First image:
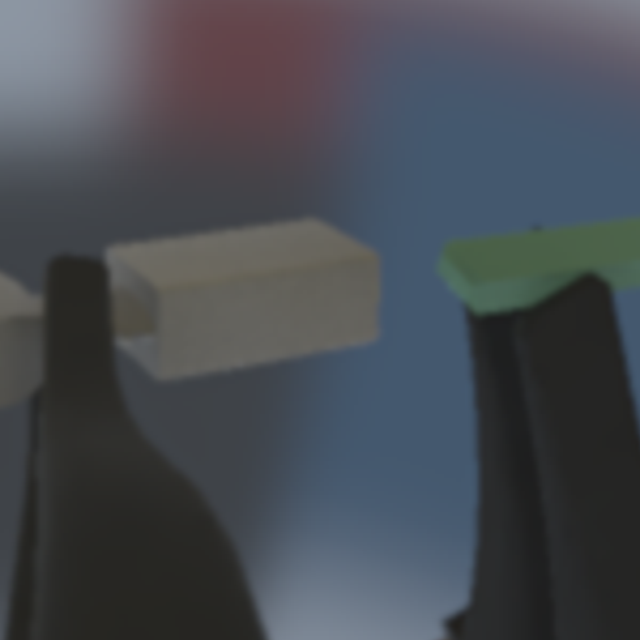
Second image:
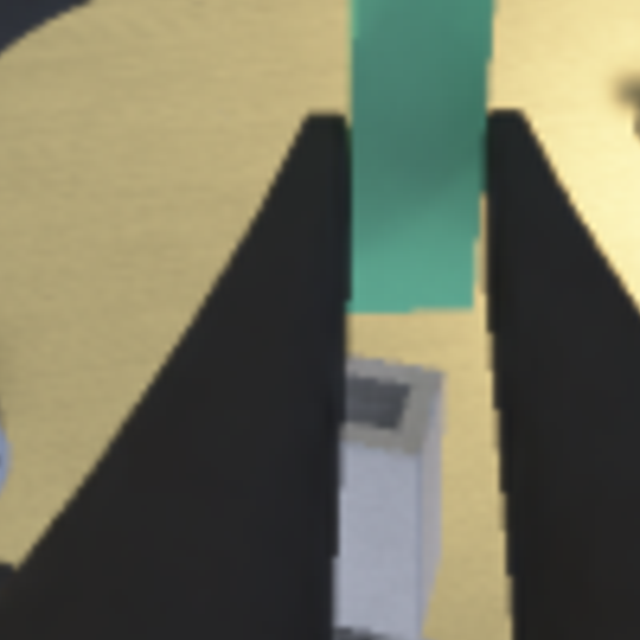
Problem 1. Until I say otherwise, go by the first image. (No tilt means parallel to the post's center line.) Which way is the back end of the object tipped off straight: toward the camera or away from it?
The back end is tipped away from the camera.
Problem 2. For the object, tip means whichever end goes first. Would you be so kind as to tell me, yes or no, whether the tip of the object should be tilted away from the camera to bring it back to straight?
Yes
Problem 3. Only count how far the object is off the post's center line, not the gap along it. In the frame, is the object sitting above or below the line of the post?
Above
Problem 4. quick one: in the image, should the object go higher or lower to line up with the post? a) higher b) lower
b
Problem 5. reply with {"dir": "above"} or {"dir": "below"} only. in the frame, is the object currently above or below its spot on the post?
{"dir": "above"}
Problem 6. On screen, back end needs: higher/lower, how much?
Higher, 3°
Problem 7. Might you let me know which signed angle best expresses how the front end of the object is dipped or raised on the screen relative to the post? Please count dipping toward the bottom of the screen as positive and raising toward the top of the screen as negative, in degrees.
-3°
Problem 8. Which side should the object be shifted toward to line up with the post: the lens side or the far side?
the far side
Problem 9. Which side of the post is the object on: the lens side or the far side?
the lens side
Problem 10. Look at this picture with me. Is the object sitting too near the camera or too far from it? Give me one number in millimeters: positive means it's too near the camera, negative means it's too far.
+6.5 mm
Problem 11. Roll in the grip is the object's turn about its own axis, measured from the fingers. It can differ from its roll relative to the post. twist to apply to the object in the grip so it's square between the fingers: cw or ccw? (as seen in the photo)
cw
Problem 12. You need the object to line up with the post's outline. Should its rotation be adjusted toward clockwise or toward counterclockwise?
It should be adjusted toward clockwise.
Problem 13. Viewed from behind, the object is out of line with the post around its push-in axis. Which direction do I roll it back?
Clockwise
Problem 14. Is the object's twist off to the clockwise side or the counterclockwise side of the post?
counterclockwise
